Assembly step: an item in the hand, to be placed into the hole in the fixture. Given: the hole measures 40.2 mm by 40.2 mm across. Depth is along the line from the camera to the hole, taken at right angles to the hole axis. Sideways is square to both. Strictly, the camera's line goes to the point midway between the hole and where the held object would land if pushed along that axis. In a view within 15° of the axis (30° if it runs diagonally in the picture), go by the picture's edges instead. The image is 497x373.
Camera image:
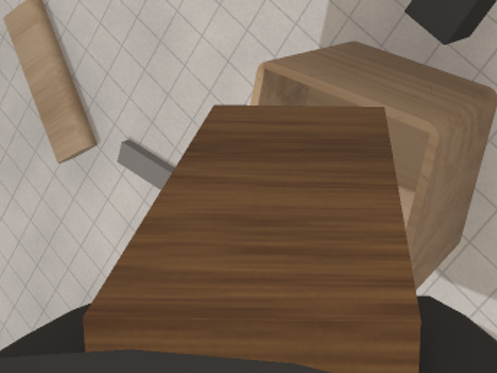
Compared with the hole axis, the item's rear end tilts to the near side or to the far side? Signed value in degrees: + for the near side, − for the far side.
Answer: 22

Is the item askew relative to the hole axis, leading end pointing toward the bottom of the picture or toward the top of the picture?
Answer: up

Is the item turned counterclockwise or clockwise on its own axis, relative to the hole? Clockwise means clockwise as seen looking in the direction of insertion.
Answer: counterclockwise

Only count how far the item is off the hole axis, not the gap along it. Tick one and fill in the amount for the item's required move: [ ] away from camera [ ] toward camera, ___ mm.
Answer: Away from camera, 3 mm
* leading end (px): [299, 185]
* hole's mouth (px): [323, 186]
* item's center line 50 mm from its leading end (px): [272, 351]
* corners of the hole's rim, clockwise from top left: [264, 68], [430, 132], [385, 312], [233, 231]
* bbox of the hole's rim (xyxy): [233, 68, 430, 312]
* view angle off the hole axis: 36°
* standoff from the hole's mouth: 11 mm
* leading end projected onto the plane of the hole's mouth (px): [326, 170]
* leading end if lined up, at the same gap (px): [296, 202]
